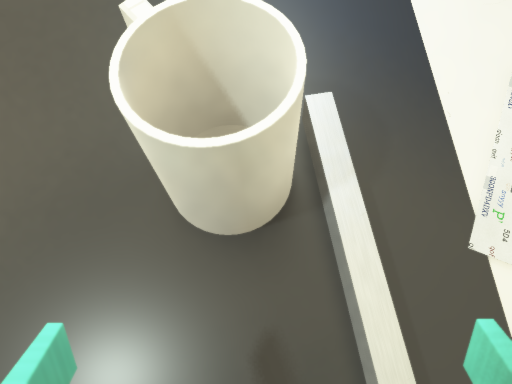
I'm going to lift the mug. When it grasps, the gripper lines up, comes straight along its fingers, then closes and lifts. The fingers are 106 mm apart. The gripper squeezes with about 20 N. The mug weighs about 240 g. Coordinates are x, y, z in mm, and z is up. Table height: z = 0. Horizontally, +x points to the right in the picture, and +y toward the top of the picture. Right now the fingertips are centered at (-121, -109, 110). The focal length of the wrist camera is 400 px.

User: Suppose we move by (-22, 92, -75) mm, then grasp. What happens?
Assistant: It's held firmly, and lifts cleanly.
